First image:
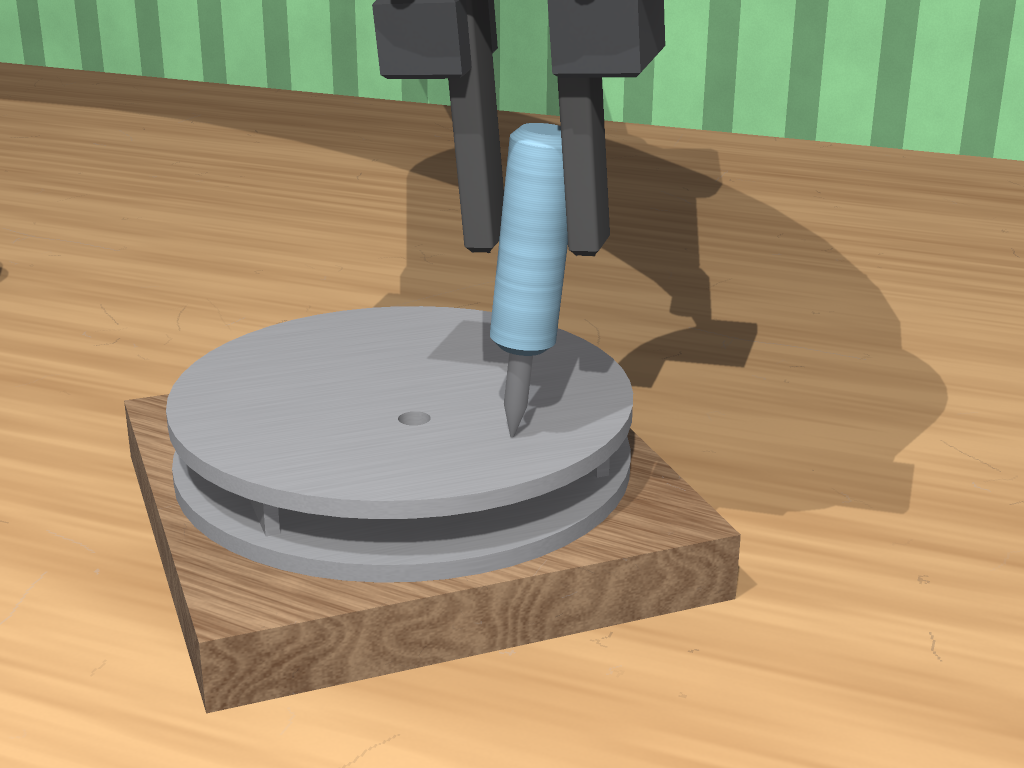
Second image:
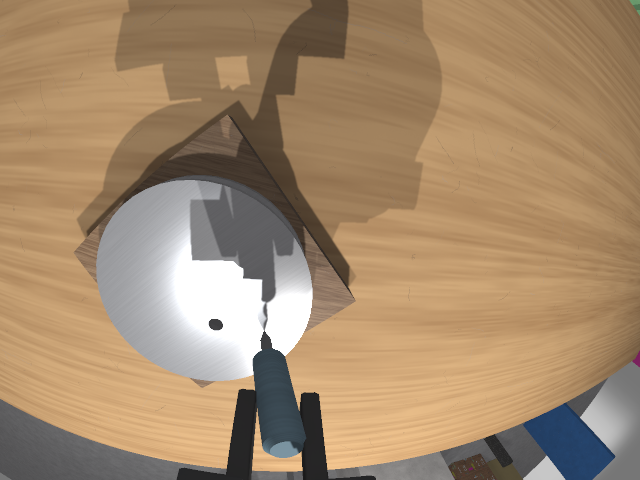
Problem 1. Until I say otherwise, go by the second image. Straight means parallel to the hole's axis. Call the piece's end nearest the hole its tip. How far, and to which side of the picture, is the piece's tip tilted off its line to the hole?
5° to the left
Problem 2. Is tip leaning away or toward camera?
away
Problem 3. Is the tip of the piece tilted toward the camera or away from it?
away
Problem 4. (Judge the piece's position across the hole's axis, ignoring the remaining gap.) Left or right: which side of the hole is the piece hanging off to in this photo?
right
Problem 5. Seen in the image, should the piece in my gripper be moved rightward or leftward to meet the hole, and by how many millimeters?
Leftward, 23.3 mm
